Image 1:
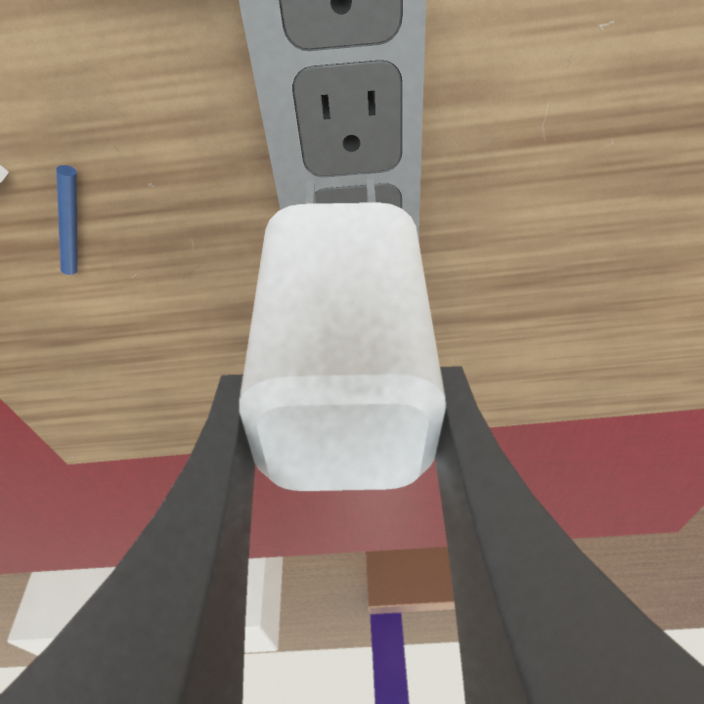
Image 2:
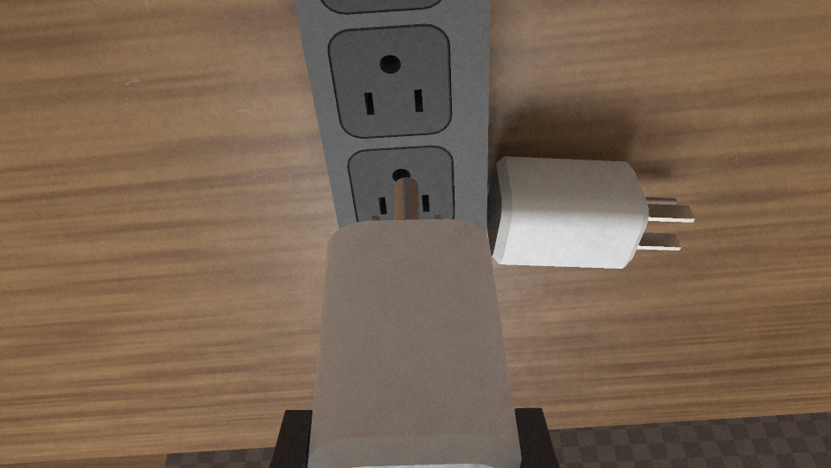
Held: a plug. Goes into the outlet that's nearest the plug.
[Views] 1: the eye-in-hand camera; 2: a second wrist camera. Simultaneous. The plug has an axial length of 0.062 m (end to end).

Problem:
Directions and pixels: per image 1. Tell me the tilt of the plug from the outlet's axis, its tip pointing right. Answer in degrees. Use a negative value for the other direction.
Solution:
1
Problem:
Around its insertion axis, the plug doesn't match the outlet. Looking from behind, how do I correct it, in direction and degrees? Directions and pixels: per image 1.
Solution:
Counter-clockwise by 3°
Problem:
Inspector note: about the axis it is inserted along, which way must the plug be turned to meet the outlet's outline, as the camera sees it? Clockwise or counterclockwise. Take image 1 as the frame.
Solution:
counterclockwise
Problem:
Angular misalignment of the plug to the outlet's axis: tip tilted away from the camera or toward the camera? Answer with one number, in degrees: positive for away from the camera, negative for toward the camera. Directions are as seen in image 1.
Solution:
0
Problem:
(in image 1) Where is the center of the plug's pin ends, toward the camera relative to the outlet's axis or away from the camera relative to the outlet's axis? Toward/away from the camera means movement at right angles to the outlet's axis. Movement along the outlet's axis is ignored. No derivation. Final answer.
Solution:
toward
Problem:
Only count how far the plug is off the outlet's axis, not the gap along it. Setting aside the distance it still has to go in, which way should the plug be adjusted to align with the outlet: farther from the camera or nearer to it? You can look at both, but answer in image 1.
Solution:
Farther
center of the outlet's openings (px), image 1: (350, 123)
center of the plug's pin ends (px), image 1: (341, 212)
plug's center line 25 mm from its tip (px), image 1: (342, 285)
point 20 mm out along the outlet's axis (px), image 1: (352, 159)
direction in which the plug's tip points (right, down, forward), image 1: [-0.02, -0.75, 0.66]
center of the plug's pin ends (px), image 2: (406, 206)
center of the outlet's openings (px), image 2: (392, 85)
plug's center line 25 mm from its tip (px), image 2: (409, 300)
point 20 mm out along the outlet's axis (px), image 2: (391, 132)
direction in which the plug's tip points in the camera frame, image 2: [-0.03, -0.70, 0.71]
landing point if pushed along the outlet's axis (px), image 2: (405, 87)
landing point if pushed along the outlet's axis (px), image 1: (338, 121)
